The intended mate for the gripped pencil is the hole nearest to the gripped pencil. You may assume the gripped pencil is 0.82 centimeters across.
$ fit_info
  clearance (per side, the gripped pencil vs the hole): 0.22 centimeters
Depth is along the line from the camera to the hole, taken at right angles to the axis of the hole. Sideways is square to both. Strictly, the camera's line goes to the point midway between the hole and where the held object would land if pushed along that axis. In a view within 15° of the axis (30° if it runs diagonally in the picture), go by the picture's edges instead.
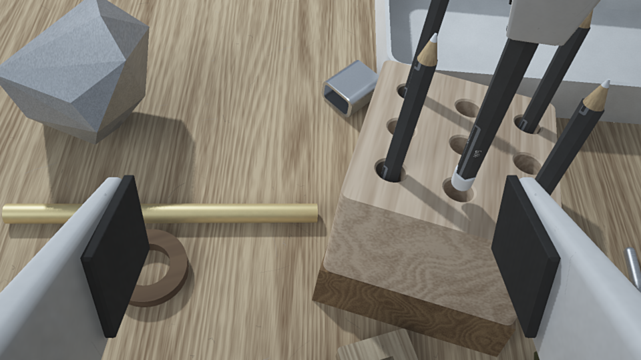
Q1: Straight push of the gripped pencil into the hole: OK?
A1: No. Tilt the gripped pencil's tail end 21° away from the viewer, pivoting on its leading end. Move the gripped pencil 4.8 mm away from the viewer. Then slide it straight in.
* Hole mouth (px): (459, 189)
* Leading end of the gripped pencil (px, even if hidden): (461, 182)
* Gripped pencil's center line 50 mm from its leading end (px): (491, 113)
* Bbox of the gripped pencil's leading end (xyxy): [453, 175, 469, 189]
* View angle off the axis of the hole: 48°
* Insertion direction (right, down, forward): [-0.14, 0.69, 0.71]
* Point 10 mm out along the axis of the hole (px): (467, 172)
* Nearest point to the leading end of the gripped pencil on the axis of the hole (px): (465, 175)
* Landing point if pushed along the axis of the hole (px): (455, 196)
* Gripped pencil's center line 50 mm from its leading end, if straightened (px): (509, 78)
